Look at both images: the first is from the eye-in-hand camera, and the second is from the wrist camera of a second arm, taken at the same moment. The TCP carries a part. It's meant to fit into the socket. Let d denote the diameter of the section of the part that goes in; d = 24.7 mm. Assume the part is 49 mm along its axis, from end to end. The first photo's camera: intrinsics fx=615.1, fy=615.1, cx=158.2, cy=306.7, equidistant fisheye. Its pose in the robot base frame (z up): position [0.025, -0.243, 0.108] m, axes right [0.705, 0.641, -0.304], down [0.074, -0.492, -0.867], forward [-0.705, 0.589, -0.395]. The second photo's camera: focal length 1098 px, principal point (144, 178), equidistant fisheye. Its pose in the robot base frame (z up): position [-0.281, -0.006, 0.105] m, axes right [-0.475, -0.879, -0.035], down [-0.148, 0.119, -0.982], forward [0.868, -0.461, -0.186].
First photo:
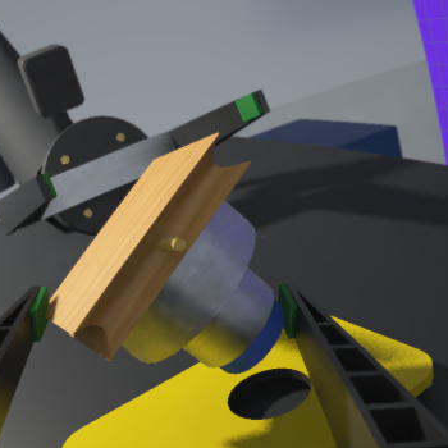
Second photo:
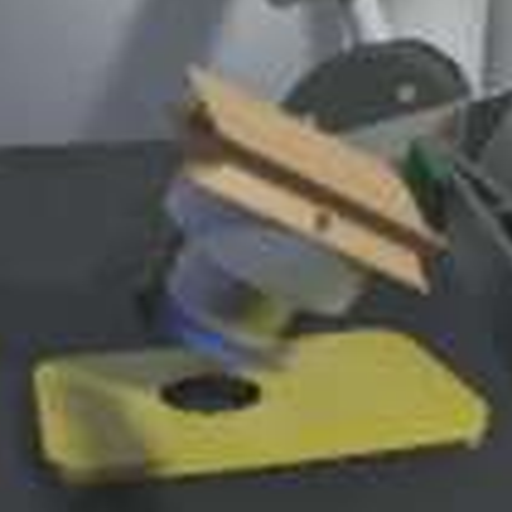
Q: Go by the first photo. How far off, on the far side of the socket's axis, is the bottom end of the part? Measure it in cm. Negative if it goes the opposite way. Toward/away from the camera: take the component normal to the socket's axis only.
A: 0.40
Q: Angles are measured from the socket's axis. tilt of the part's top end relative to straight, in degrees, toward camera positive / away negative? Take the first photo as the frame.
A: +4°
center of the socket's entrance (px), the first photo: (269, 392)
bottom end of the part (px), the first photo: (254, 339)
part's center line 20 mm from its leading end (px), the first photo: (202, 298)
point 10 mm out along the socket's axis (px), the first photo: (261, 364)
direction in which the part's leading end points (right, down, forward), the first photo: [0.75, 0.58, 0.32]
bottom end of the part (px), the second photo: (205, 334)
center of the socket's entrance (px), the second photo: (211, 393)
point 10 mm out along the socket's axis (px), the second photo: (210, 354)
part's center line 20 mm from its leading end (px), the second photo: (249, 263)
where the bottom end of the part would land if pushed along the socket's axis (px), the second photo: (206, 399)
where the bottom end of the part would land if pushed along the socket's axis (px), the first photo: (266, 385)
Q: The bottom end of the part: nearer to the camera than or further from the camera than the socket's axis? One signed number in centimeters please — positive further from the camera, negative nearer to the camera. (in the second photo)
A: -0.39
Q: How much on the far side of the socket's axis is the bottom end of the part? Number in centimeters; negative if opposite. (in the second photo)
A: -0.39
